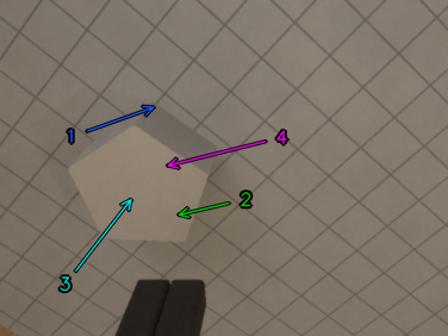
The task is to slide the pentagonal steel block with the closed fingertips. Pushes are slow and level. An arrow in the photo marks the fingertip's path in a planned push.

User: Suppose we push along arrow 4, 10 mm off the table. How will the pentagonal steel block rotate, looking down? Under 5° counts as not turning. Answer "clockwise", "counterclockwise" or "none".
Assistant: none
